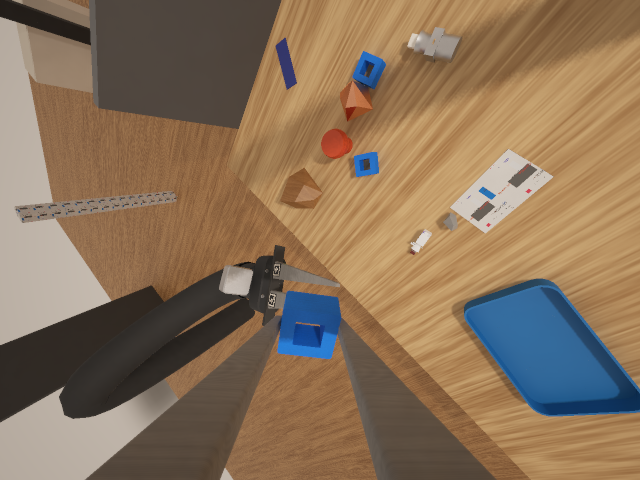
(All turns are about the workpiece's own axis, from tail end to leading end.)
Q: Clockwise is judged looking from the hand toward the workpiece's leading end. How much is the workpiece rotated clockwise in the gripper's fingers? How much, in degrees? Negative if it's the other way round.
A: 7

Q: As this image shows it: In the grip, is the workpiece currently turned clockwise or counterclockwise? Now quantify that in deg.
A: 7° clockwise

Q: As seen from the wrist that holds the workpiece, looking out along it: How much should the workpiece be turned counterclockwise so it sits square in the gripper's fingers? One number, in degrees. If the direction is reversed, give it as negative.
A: 7
